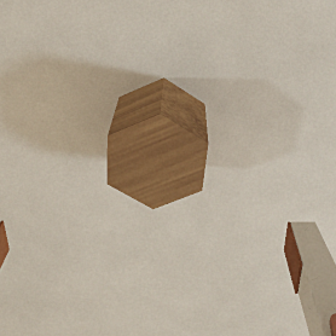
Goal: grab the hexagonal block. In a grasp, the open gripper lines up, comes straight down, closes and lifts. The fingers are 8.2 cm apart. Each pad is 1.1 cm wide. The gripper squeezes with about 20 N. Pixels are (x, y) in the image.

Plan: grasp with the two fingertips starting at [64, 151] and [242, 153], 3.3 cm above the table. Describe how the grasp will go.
It's held firmly, and lifts cleanly.
